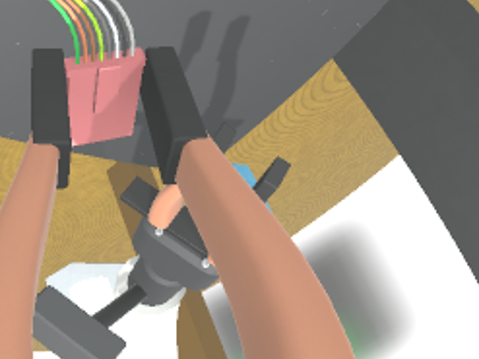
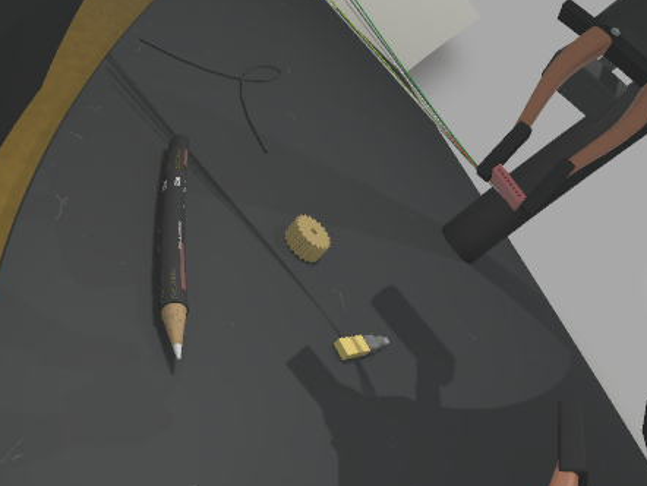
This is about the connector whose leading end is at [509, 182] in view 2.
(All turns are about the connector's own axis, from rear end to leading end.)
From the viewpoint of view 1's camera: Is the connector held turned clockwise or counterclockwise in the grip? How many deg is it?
Counterclockwise, 13 deg
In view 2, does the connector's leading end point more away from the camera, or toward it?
Toward
